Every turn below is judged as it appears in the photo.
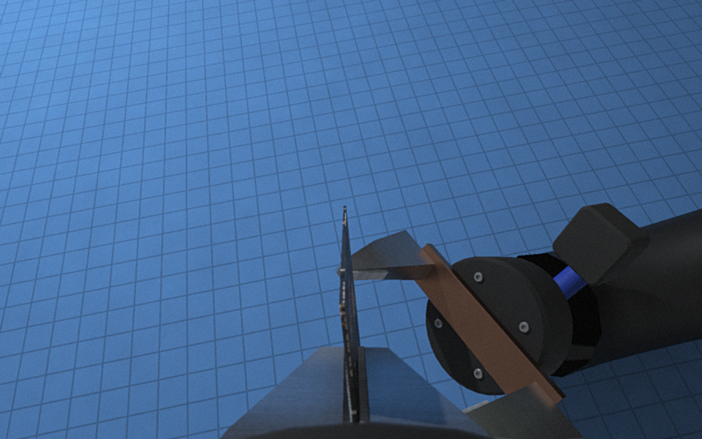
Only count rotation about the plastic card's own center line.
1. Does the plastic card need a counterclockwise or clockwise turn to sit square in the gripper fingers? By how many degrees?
7 degrees clockwise
